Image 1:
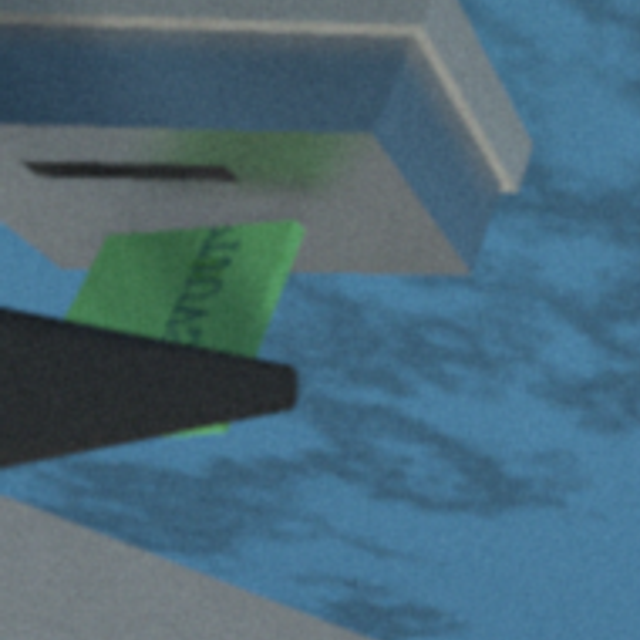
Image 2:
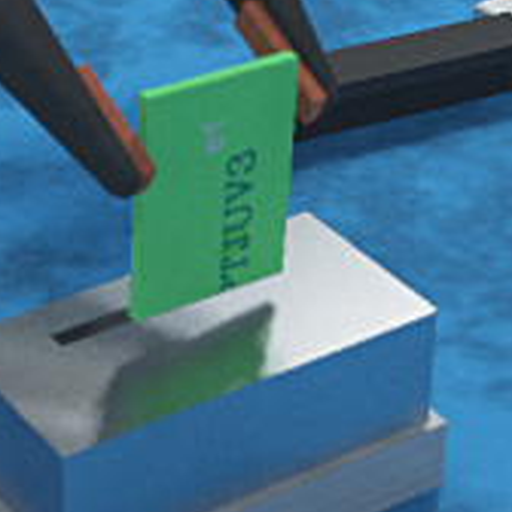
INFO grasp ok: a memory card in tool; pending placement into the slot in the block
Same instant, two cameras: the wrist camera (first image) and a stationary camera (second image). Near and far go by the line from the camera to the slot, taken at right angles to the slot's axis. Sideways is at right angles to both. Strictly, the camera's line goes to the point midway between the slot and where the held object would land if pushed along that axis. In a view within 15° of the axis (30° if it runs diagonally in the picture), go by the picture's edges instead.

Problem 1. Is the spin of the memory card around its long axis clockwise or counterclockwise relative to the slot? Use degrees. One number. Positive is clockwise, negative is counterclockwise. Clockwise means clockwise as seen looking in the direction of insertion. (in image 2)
-4
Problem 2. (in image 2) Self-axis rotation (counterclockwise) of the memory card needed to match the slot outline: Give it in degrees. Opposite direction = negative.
-4
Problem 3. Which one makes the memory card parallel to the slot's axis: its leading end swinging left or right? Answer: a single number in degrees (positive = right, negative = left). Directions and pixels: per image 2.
2
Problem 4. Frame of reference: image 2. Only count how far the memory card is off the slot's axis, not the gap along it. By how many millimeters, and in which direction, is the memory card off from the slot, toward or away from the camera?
2.2 mm toward the camera
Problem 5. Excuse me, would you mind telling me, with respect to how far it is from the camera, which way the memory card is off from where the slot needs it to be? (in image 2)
Too near the camera
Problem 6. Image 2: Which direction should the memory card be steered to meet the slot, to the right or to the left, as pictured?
It should be steered to the left.
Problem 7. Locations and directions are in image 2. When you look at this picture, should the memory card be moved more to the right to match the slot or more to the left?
left
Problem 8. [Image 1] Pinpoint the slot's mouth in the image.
(131, 171)
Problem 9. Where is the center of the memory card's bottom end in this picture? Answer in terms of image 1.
(207, 231)
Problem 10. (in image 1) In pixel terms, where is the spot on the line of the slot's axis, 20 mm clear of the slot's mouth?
(58, 296)
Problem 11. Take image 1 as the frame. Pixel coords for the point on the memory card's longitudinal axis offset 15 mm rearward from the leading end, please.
(167, 321)
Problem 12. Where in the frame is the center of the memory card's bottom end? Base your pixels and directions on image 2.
(207, 294)
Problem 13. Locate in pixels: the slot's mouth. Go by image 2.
(136, 311)
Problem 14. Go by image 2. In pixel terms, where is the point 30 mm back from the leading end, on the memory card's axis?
(219, 88)
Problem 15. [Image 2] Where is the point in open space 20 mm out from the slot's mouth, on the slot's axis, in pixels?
(135, 183)
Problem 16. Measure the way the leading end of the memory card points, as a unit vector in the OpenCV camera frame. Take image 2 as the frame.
[-0.04, 0.91, 0.42]
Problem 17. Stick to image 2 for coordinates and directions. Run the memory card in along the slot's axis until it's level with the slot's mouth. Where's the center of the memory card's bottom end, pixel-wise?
(206, 321)
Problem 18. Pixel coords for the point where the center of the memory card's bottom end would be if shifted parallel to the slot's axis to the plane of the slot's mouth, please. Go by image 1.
(220, 207)
